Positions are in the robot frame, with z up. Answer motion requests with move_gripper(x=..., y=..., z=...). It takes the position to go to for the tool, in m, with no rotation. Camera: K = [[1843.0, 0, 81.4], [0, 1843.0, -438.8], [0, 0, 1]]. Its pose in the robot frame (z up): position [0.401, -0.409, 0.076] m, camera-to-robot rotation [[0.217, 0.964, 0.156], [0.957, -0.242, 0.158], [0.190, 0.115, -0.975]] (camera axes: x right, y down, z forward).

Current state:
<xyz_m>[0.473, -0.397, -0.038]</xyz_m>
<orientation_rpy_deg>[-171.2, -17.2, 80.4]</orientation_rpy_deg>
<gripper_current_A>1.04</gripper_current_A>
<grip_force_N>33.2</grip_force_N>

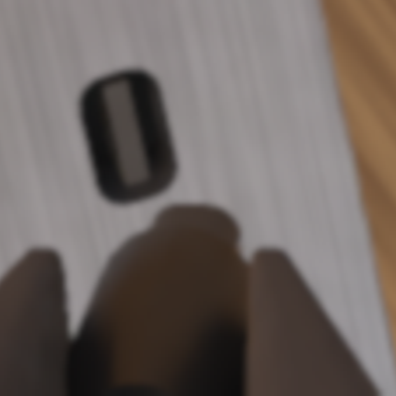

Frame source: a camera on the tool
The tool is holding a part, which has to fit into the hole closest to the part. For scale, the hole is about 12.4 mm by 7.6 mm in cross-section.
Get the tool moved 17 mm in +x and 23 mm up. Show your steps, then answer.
Now at [0.473, -0.397, -0.038]
Move by [0.017, 0.000, 0.023]
x: 0.473 + 0.017 = 0.490
y: -0.397 + 0.000 = -0.397
z: -0.038 + 0.023 = -0.015
Final answer: move_gripper(x=0.490, y=-0.397, z=-0.015)

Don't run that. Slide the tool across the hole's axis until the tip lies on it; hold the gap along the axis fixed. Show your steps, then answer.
Now at [0.473, -0.397, -0.038]
Move by [-0.001, 0.000, 0.000]
x: 0.473 - 0.001 = 0.472
y: -0.397 + 0.000 = -0.397
z: -0.038 + 0.000 = -0.038
Final answer: move_gripper(x=0.472, y=-0.397, z=-0.038)
